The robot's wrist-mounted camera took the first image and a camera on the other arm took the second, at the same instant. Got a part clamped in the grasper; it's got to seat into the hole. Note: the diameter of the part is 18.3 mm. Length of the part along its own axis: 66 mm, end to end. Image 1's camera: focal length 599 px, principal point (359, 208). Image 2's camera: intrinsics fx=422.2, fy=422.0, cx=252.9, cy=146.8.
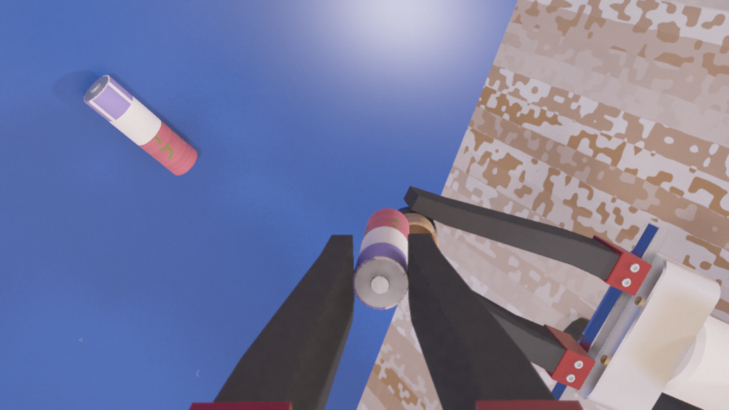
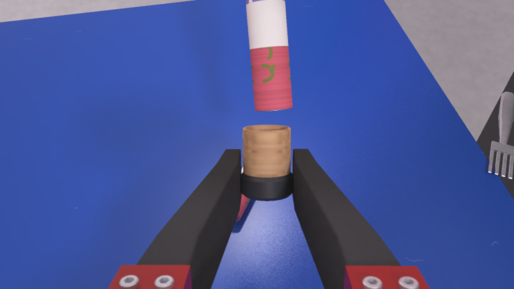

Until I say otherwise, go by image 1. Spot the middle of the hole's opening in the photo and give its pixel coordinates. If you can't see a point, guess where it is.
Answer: (413, 245)
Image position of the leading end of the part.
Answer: (387, 228)
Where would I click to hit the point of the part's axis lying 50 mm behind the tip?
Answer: (382, 268)
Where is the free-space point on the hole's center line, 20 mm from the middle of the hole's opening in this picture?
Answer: (416, 257)
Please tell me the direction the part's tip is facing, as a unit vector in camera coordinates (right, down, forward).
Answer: [0.09, -0.24, 0.97]
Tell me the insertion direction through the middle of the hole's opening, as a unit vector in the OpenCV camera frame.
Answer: [0.03, -0.18, 0.98]
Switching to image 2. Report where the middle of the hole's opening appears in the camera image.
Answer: (266, 127)
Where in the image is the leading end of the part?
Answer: (273, 109)
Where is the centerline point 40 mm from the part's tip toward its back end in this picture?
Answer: (267, 24)
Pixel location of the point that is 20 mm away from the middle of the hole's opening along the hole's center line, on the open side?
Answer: (266, 83)
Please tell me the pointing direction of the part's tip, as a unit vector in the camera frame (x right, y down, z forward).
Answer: [0.09, 0.98, 0.16]
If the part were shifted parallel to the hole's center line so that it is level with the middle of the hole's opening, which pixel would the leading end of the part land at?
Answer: (273, 123)
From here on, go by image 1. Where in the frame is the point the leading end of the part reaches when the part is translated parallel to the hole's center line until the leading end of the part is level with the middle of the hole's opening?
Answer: (387, 225)
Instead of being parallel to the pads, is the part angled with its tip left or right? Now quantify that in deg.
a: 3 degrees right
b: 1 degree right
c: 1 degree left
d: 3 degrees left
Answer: a
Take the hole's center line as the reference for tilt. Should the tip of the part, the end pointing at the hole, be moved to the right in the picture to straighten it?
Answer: No
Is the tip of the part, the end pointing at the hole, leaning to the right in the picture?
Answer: Yes
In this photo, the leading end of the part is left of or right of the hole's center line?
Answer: left
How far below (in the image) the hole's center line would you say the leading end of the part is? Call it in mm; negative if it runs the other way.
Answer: -9
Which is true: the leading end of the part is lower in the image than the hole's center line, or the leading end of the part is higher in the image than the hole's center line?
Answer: higher
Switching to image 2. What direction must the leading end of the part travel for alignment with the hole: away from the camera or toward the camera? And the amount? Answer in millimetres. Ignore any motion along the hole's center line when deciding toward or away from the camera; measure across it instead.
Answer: toward, 14 mm
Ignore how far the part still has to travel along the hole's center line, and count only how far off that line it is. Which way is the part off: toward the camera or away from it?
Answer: Away from the camera, 14 mm.
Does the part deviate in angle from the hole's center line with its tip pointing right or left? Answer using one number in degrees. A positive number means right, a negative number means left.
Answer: 4
